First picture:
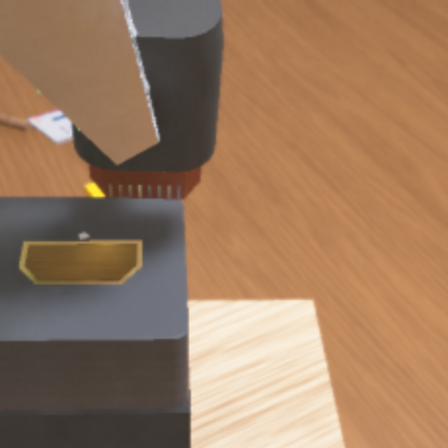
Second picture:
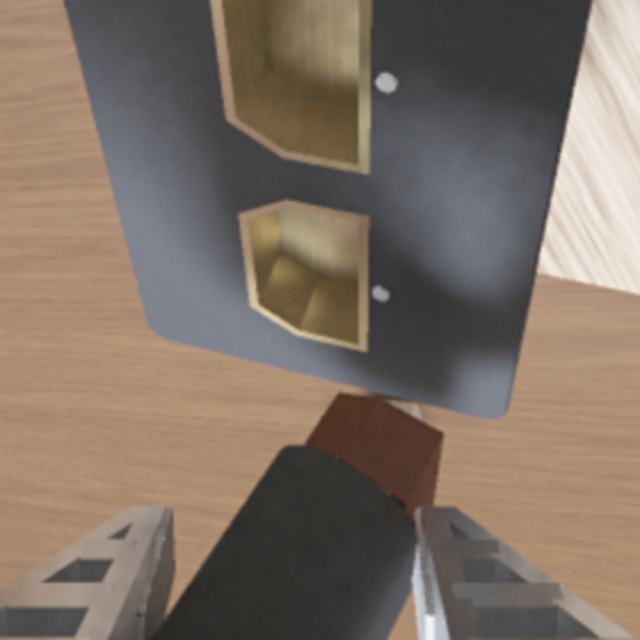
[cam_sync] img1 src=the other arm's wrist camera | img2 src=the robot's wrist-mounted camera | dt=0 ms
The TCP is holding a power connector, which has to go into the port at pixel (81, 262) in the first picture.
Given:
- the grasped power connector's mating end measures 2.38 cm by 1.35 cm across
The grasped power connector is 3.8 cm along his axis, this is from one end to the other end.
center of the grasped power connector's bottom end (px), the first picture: [145, 175]
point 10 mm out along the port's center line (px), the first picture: [76, 220]
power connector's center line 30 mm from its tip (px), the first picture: [142, 47]
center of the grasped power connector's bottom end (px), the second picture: [387, 453]
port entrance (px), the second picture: [305, 275]
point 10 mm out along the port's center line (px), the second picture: [279, 341]
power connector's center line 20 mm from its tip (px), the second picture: [296, 609]
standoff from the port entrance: 12.4 mm
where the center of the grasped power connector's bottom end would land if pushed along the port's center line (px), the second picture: [409, 366]
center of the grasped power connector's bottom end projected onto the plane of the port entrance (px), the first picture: [147, 226]
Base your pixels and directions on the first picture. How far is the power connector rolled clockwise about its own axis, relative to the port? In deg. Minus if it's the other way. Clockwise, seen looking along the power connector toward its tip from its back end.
1
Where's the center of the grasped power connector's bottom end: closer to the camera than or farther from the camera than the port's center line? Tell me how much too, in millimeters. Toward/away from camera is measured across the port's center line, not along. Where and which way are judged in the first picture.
farther, 12.6 mm
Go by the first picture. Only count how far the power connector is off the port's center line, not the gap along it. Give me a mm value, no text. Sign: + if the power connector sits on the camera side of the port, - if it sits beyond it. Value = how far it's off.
-12.6
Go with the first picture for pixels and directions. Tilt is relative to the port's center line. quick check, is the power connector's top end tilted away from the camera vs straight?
no
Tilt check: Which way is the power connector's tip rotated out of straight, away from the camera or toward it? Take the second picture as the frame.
The tip is rotated 4° toward the camera.
